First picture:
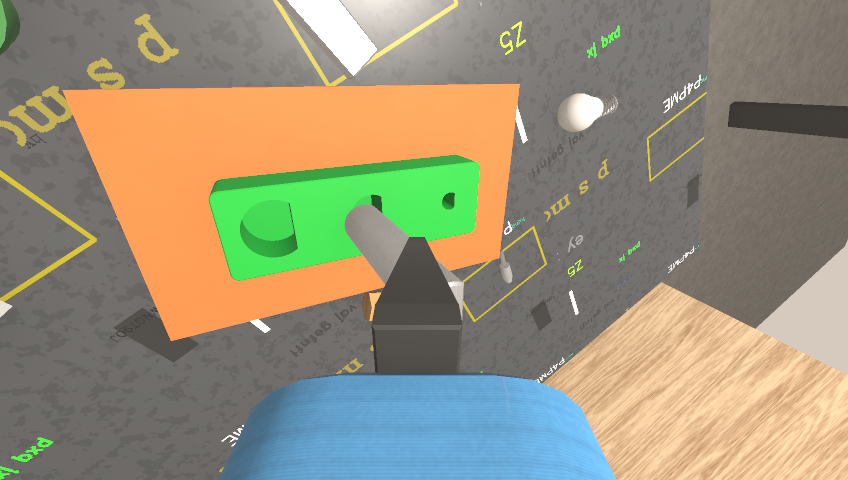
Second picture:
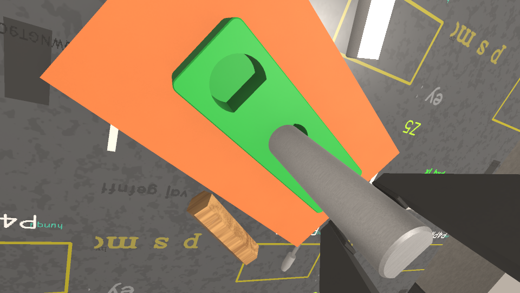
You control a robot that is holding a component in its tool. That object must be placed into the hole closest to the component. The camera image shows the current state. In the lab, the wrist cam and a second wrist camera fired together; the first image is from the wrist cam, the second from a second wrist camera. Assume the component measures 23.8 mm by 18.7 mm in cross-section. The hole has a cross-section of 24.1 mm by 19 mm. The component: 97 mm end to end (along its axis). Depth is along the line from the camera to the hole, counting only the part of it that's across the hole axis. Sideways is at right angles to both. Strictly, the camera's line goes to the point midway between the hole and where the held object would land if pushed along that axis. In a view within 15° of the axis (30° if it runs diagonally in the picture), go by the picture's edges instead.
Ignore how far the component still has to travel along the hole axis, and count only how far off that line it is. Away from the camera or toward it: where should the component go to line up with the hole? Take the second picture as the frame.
Away from it
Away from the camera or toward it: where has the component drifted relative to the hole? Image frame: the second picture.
Toward it
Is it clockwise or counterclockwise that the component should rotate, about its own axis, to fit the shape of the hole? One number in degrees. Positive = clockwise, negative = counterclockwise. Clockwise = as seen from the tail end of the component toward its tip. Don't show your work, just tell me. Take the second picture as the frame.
0
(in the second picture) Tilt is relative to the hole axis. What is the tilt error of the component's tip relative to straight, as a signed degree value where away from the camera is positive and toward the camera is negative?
-2°
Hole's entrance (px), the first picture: (371, 213)
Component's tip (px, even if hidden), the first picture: (363, 222)
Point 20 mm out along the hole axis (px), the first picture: (381, 226)
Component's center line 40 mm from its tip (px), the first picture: (388, 249)
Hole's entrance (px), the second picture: (292, 140)
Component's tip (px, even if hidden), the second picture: (284, 140)
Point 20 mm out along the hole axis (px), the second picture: (306, 153)
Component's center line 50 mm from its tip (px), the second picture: (328, 181)
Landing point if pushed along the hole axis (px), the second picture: (283, 139)
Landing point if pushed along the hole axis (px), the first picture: (362, 221)
